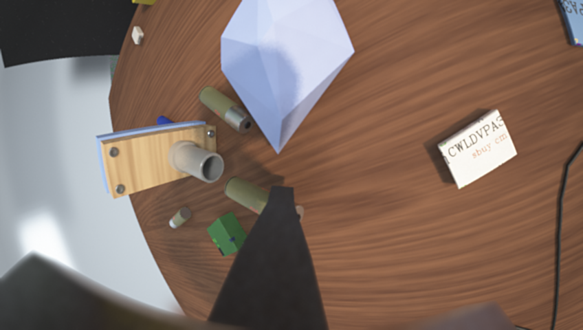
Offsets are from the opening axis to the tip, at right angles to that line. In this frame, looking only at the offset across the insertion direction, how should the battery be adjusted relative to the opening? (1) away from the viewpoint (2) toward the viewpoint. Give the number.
2
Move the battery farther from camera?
No
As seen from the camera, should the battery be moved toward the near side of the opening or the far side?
near
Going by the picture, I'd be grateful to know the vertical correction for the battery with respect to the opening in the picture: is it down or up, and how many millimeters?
Up, 5.6 mm
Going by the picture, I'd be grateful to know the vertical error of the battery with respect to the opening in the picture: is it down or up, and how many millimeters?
Down, 5.6 mm
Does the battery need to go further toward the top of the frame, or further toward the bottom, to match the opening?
Further toward the top
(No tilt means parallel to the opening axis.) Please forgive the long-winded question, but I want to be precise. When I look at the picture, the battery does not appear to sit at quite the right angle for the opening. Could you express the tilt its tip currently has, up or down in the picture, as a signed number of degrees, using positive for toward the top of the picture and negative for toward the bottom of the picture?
+3°
